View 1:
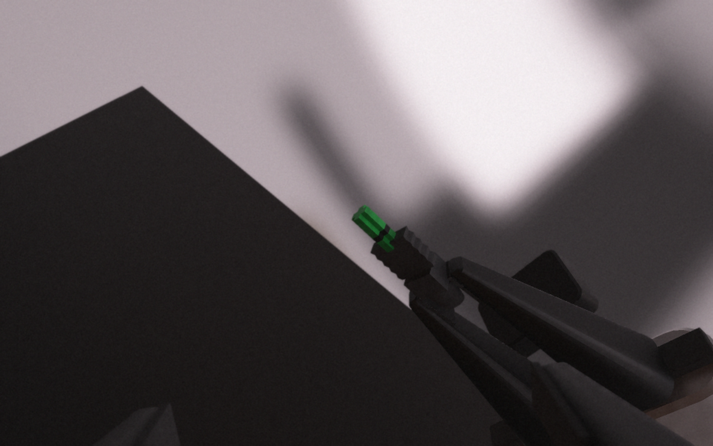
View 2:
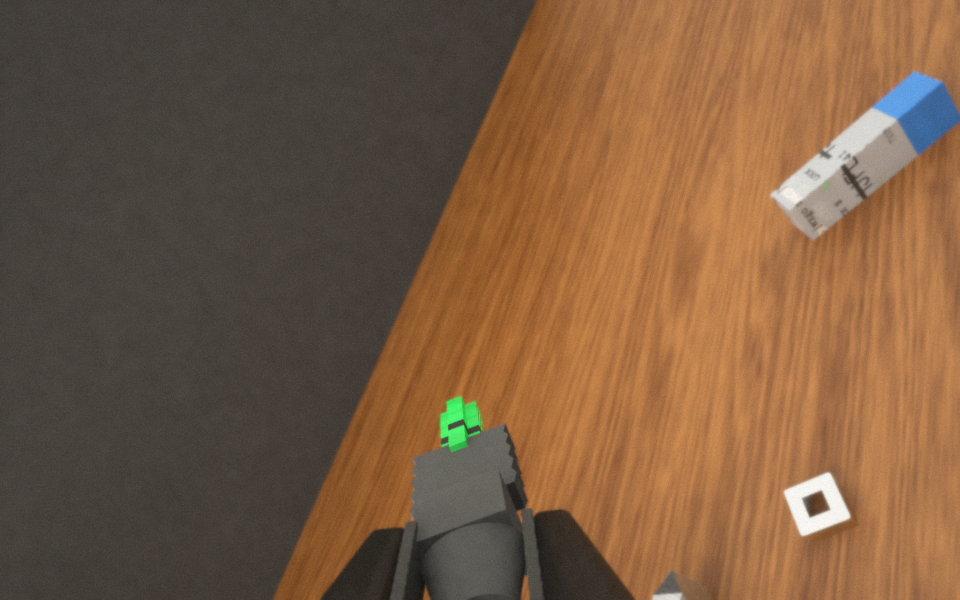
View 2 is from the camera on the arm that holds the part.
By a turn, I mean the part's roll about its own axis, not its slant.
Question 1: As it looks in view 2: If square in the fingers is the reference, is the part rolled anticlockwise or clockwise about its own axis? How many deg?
anticlockwise, 13 deg
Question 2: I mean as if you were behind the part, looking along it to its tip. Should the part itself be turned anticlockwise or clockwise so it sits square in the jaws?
clockwise
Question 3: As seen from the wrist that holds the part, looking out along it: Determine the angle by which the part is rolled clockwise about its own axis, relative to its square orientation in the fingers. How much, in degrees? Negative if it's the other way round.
-13
